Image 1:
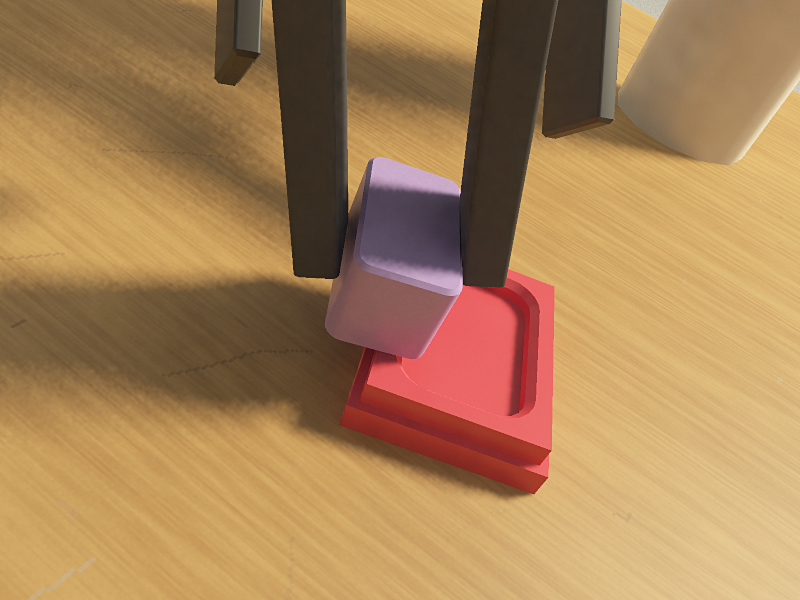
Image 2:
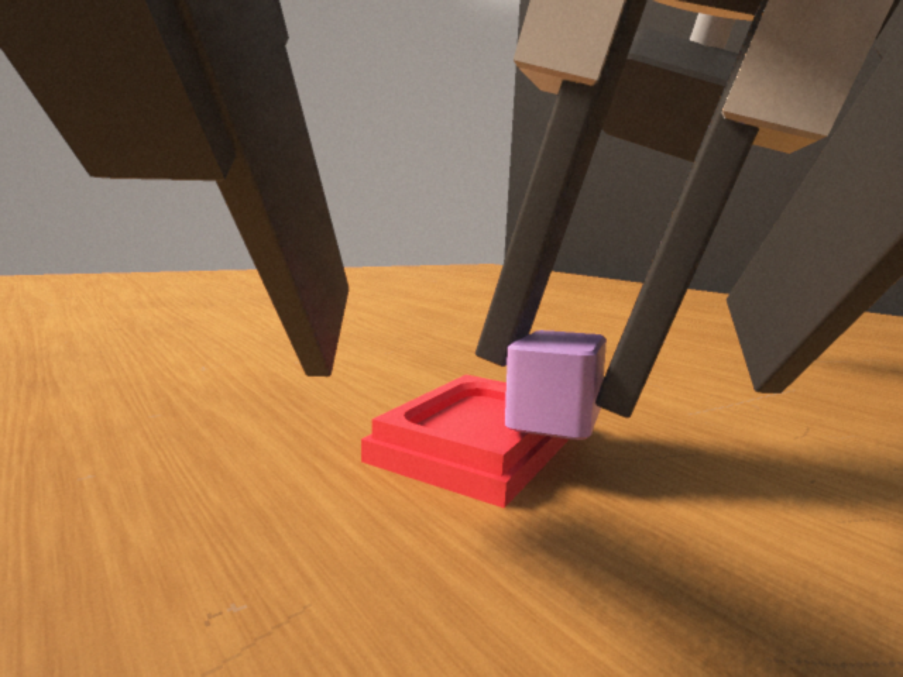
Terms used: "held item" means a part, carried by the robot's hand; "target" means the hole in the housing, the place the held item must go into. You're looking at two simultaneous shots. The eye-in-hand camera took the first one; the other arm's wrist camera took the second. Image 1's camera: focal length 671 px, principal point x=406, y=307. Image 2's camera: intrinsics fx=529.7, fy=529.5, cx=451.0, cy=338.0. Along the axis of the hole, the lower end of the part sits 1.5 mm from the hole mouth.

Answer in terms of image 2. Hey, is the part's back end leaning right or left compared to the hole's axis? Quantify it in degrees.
Left, 1°
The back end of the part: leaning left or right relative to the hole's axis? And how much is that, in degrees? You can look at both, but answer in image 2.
Left, 1°
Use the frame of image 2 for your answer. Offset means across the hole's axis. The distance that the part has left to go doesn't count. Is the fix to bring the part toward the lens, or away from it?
Away from the lens, 8 mm.
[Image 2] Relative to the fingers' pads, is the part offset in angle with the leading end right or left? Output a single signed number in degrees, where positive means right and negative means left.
+17
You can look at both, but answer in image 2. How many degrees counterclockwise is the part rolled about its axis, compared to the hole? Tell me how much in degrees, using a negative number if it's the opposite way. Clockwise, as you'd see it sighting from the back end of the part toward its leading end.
+9
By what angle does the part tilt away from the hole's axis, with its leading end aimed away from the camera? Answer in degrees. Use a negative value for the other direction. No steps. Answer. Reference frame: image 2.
-4
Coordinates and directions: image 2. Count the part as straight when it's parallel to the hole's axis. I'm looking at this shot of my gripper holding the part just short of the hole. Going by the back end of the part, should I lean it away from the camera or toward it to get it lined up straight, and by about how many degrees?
Toward the camera, 4°
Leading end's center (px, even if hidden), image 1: x=379, y=289
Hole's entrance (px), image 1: x=474, y=328
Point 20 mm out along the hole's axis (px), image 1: x=511, y=261
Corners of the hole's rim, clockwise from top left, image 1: x=430, y=252, x=534, y=292, x=527, y=420, x=398, y=373
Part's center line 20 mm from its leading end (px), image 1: x=411, y=222
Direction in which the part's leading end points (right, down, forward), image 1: [-0.34, 0.64, 0.69]
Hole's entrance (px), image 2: x=480, y=406
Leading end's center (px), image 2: x=556, y=417
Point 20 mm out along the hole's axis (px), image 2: x=484, y=338
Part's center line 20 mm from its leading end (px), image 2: x=560, y=343
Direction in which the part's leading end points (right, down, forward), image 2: [-0.03, 0.99, 0.14]
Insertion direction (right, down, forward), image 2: [-0.04, 0.98, 0.22]
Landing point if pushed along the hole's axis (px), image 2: x=556, y=422
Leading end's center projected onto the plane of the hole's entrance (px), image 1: x=377, y=294
